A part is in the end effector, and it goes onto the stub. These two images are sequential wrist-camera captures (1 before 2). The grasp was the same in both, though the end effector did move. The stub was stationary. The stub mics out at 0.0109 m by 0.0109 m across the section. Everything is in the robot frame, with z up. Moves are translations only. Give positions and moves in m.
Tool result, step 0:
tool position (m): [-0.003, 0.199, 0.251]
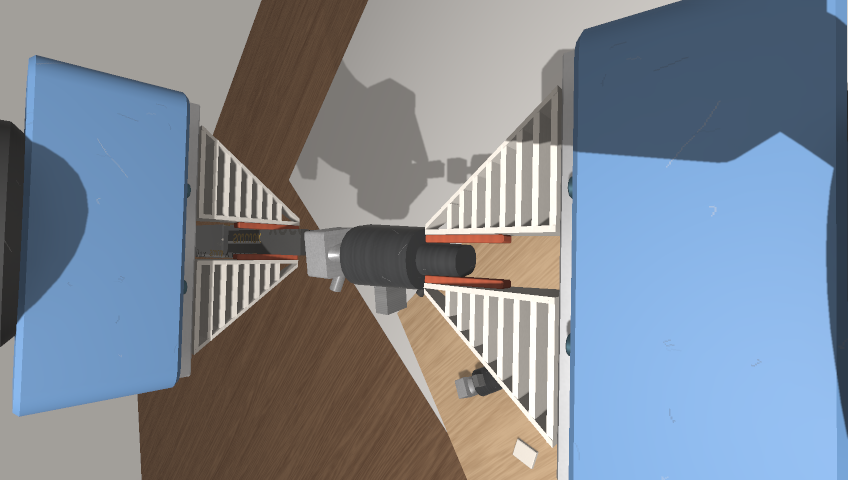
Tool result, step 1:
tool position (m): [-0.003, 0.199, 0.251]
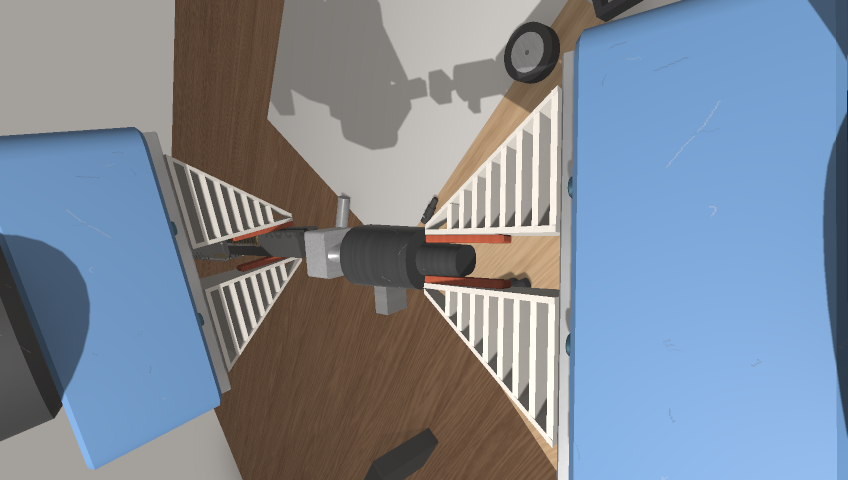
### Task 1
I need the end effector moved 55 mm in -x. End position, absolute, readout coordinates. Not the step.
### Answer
[-0.058, 0.199, 0.251]
